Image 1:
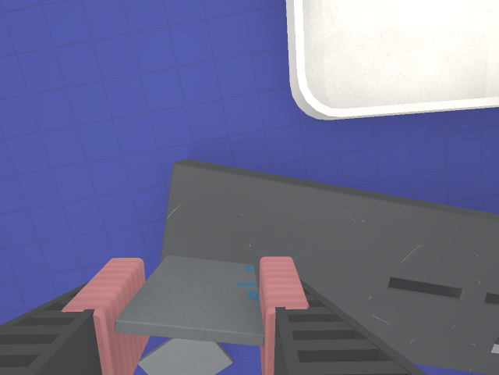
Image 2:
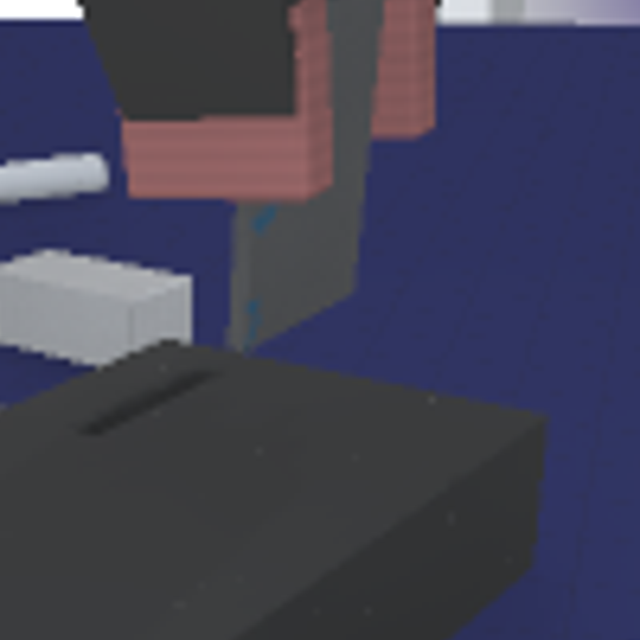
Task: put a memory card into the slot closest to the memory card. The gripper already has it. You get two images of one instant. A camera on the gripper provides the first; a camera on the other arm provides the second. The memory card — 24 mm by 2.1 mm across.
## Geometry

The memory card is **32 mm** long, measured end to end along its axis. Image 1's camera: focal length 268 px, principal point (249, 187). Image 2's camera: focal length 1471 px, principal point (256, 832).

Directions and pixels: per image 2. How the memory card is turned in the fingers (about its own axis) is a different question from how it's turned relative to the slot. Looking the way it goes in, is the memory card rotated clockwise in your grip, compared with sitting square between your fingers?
Yes

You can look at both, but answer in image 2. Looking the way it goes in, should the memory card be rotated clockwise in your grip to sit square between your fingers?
No

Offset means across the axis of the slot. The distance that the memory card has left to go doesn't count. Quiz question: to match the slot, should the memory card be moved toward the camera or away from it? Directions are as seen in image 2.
Away from it

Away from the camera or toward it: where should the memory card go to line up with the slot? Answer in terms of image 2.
Away from it

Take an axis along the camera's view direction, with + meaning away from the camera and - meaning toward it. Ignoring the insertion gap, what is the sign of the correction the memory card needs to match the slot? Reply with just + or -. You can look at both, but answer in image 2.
+

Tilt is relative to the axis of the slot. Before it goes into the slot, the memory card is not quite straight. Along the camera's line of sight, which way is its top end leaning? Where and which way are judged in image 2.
Toward the camera

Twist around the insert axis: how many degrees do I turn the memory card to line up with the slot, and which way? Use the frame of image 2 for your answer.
2°, clockwise

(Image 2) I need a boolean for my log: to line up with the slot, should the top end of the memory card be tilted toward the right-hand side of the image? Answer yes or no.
no

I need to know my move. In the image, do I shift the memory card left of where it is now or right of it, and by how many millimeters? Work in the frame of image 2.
Left of it, 16.7 mm

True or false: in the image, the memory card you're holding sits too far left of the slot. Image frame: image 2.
False
